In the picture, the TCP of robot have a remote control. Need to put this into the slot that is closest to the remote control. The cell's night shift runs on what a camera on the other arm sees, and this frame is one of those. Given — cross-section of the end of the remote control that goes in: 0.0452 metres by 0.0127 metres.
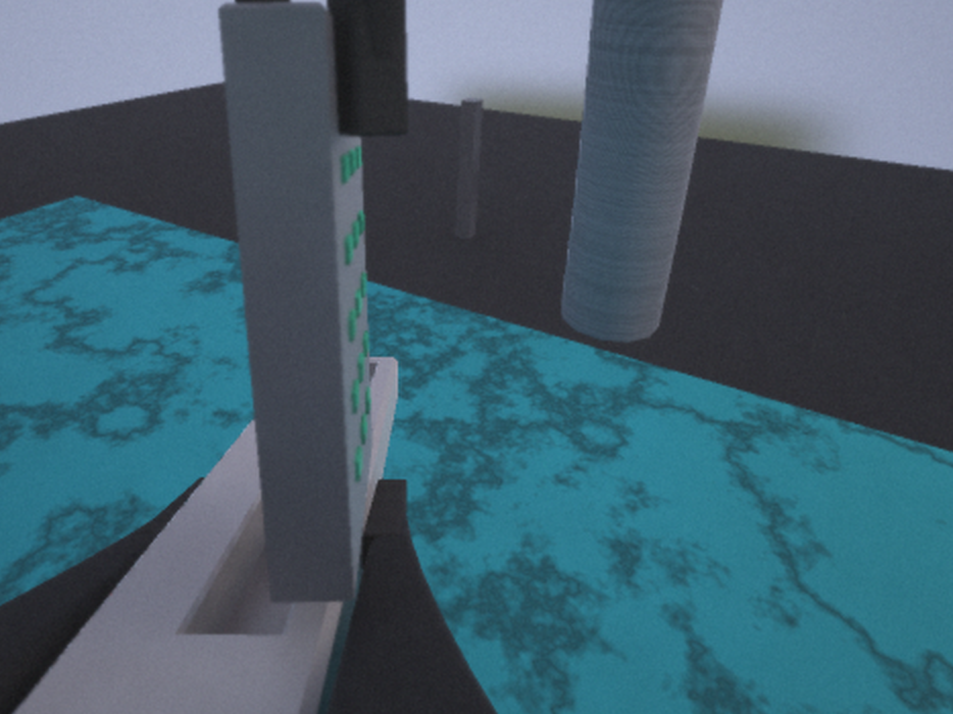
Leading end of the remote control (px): (331, 511)
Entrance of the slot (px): (272, 543)
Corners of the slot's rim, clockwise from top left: (266, 485), (333, 485), (281, 631), (182, 630)
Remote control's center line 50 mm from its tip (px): (316, 252)
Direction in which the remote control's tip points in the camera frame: [0.01, 0.97, 0.24]
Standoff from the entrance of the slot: 8 mm
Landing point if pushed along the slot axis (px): (332, 553)

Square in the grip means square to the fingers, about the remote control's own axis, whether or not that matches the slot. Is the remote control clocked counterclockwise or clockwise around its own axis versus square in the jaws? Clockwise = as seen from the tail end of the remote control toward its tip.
Clockwise

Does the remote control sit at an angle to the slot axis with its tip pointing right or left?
Right

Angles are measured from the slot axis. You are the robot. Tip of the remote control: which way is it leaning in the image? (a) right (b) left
a

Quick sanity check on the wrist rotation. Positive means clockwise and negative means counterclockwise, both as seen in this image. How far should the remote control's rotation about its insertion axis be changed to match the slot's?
2.2°

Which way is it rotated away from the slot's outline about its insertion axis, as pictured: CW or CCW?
CCW

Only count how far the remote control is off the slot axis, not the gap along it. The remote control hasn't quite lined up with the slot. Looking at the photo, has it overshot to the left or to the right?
It has overshot to the right.

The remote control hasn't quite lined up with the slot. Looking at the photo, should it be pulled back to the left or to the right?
It should be pulled back to the left.

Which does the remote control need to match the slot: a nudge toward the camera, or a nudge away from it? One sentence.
It needs a nudge away from the camera.

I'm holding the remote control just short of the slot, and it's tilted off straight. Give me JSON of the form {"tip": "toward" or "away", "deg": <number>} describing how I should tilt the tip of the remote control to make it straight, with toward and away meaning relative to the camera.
{"tip": "toward", "deg": 7.3}

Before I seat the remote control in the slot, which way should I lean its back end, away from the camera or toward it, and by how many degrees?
Away from the camera, by 7.3 degrees.
